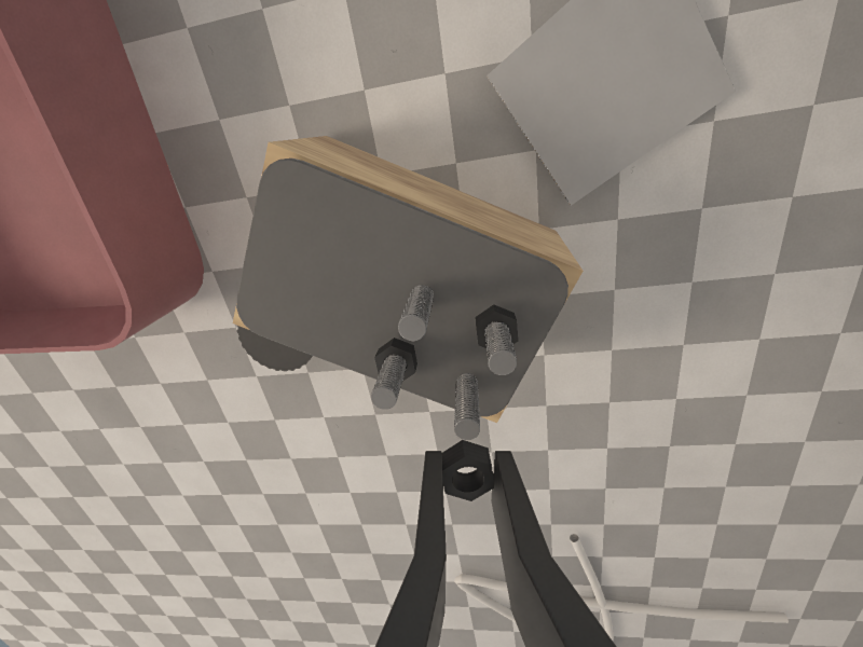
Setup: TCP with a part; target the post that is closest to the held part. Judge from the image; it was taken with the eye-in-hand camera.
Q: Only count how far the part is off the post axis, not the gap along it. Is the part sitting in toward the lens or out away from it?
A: out
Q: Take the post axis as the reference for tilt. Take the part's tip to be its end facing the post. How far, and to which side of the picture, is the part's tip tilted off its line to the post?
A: 5.0° to the left
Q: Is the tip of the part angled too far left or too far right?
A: Too far left
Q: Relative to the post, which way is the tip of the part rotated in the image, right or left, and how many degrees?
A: Left, 5.0 degrees
